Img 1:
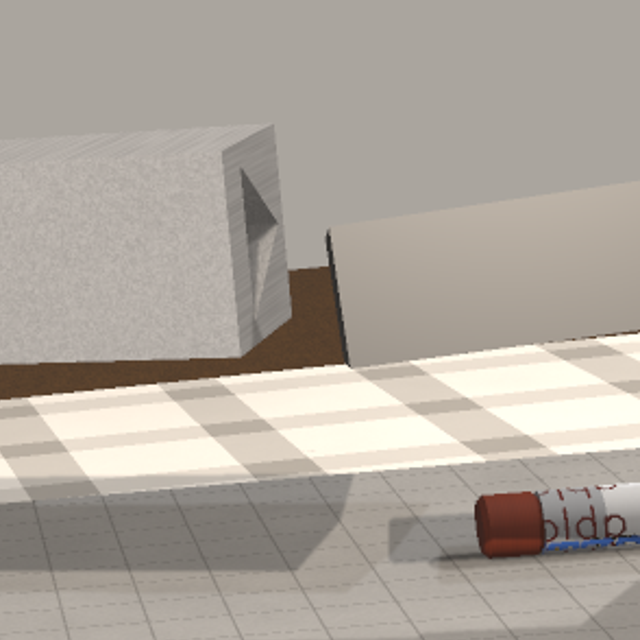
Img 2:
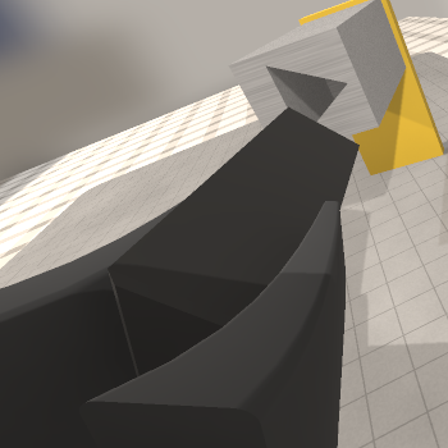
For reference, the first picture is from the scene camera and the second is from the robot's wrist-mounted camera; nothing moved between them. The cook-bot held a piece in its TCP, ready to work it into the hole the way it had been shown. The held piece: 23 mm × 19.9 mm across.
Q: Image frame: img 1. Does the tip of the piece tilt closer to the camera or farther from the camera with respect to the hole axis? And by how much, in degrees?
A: Closer, 8.7°

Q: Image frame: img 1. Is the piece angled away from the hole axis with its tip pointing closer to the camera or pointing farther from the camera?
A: Closer

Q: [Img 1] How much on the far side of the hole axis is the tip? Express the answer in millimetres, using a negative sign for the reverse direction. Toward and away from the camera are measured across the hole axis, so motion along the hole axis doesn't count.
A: 3.0

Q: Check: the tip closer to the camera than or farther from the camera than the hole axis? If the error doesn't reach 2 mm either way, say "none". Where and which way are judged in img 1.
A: Farther

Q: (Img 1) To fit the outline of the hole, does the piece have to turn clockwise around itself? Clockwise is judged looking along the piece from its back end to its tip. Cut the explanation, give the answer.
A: No

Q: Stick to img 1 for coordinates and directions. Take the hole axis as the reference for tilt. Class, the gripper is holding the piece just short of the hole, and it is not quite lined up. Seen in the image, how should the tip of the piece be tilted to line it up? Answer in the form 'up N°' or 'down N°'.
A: up 6.0°

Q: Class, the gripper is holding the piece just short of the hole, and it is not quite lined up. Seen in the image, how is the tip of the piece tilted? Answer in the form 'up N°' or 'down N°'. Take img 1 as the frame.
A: down 6.0°

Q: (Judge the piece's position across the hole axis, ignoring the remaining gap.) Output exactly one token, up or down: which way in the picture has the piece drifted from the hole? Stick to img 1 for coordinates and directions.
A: down

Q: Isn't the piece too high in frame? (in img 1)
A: No
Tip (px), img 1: x=337, y=306
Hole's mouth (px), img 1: x=257, y=236
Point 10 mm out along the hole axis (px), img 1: x=320, y=233
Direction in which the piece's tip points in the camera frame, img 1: [-0.95, 0.16, 0.28]
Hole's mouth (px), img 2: x=305, y=96
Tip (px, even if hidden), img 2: x=315, y=144
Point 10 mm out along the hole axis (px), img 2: x=295, y=107
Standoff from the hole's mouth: 11.5 mm
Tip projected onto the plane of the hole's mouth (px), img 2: x=325, y=129
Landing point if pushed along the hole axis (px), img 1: x=266, y=308
